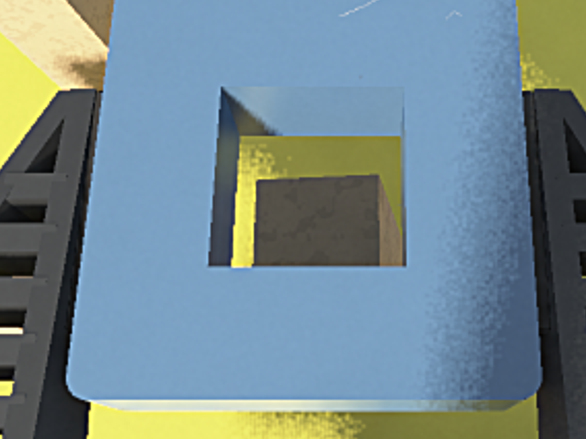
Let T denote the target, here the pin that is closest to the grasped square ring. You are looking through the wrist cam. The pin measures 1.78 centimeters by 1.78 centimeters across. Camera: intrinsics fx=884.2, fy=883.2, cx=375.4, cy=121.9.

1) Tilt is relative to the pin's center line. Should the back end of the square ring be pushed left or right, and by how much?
Left, 7°
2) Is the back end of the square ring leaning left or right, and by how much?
Right, 7°
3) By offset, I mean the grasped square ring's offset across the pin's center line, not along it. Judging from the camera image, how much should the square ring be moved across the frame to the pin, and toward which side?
3.0 mm toward the left
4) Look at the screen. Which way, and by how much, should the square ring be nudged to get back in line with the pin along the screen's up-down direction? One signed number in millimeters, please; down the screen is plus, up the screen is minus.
-0.8 mm
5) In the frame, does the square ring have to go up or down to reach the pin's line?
It has to go up in the frame.
